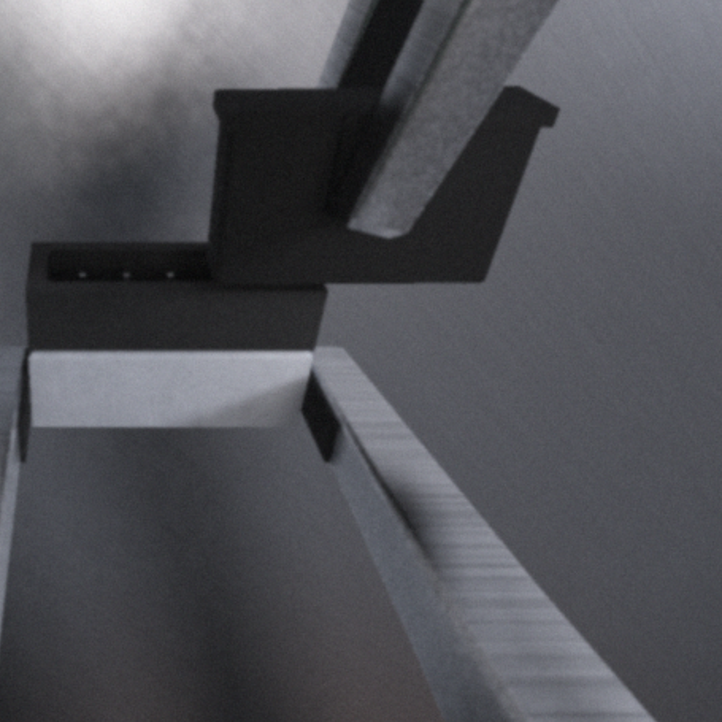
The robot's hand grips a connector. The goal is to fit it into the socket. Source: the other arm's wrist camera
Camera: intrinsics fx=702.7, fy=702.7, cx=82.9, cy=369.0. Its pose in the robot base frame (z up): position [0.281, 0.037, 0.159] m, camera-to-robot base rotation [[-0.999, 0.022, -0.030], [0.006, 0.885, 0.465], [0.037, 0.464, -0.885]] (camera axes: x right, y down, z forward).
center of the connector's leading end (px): (340, 268)
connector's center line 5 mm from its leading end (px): (348, 232)
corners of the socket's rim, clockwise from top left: (48, 249), (287, 249), (303, 281), (45, 281)
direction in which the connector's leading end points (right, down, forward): [0.02, 0.81, 0.59]
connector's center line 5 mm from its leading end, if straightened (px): (348, 232)
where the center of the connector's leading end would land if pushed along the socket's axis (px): (335, 286)
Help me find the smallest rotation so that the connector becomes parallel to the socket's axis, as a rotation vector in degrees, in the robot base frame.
[0, 0, -1]
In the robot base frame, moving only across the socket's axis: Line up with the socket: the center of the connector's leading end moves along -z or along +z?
-z
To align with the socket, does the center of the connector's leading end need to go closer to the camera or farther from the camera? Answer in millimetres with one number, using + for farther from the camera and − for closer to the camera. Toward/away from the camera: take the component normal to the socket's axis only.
0.2
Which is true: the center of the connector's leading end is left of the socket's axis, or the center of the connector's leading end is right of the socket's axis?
right
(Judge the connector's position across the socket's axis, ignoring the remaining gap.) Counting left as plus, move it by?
21.4 mm
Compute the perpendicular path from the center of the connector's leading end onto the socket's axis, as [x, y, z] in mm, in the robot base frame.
[20.4, -1.0, -6.5]
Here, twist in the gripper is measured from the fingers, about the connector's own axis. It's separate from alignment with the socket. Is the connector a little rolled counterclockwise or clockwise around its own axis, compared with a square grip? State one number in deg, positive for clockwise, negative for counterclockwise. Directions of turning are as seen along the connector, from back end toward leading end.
0
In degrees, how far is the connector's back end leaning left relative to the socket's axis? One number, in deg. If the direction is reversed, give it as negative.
1
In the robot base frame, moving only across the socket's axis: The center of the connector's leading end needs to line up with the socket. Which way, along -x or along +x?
+x
